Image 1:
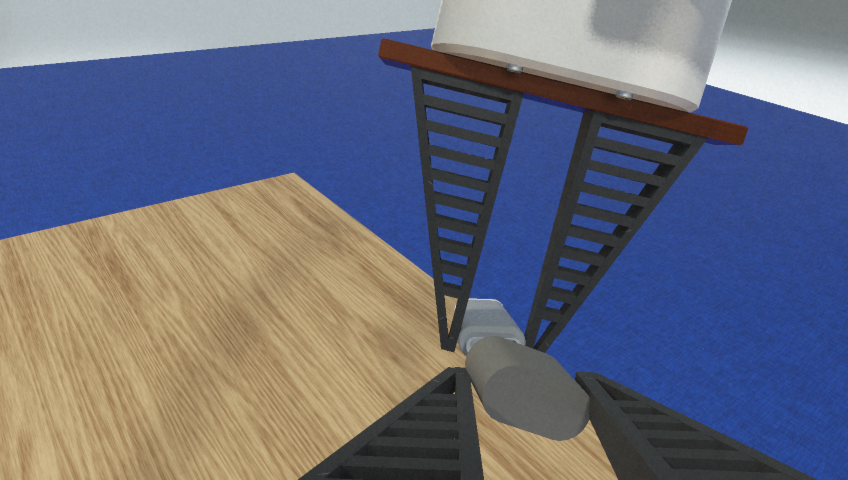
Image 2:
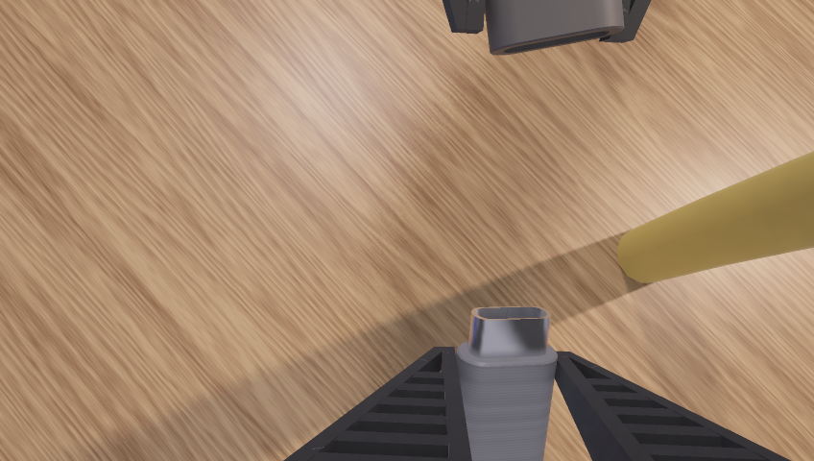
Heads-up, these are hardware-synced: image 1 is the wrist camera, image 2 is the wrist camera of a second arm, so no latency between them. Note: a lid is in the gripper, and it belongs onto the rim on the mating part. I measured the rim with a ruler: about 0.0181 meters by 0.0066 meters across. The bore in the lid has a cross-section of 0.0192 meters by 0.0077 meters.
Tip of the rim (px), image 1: (494, 347)
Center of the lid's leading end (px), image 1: (513, 369)
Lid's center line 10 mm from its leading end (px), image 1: (526, 387)
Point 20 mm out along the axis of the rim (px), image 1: (499, 360)
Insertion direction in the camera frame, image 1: [0.04, -0.02, 1.00]
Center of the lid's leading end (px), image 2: (555, 42)
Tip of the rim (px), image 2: (511, 312)
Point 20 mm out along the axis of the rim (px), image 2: (520, 226)
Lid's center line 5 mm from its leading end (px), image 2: (552, 14)
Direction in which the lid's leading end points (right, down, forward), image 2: [0.15, 0.98, 0.14]
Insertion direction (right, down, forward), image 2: [-0.05, 0.96, 0.28]
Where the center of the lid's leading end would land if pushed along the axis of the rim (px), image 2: (522, 325)
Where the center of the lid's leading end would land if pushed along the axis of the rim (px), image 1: (493, 328)
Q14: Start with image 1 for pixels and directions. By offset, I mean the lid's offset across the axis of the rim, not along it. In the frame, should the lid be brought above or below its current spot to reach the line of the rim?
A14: Below
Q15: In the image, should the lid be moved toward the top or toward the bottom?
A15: Bottom
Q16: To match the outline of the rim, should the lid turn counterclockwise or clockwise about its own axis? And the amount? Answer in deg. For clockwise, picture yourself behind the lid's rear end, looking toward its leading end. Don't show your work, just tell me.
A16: 21 degrees counterclockwise
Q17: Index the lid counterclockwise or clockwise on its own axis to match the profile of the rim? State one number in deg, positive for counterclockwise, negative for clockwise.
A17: 21
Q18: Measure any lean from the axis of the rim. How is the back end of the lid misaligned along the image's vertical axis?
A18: Tilted down
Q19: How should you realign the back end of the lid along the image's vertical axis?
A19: Tilt it up
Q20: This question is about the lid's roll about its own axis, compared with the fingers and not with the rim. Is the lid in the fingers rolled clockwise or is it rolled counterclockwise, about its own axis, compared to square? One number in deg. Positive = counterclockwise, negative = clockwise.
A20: -22
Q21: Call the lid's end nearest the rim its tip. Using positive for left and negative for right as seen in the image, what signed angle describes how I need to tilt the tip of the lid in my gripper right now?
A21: -10°
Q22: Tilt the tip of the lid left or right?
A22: Right
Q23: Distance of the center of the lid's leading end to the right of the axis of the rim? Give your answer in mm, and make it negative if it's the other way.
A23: 0
